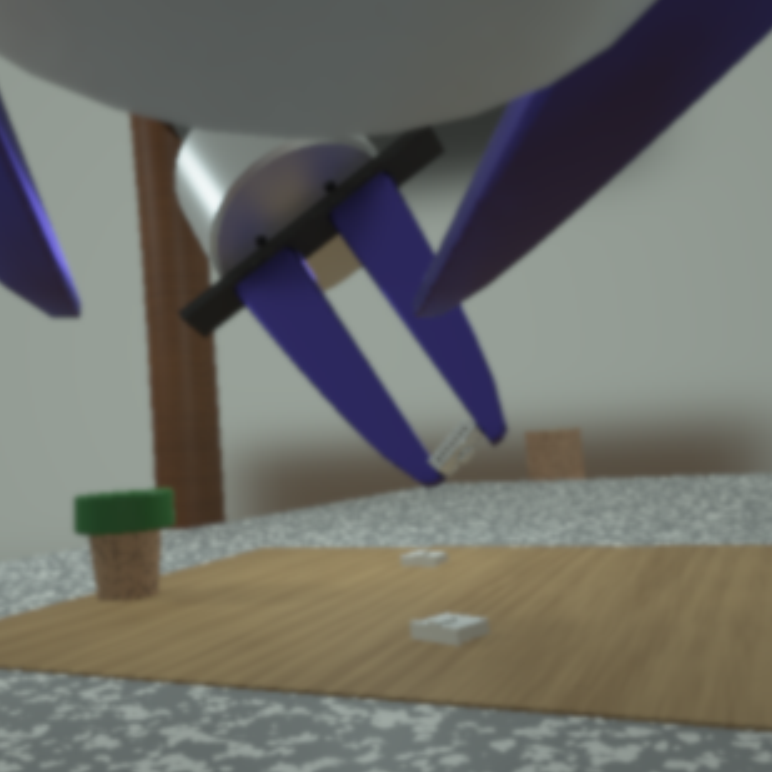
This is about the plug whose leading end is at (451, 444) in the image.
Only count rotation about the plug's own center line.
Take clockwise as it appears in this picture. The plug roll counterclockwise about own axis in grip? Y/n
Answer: Yes
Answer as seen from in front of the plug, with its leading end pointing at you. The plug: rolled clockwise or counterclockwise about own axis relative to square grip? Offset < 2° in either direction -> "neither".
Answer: Counterclockwise
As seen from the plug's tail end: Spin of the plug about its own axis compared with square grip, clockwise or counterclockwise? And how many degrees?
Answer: 14° clockwise
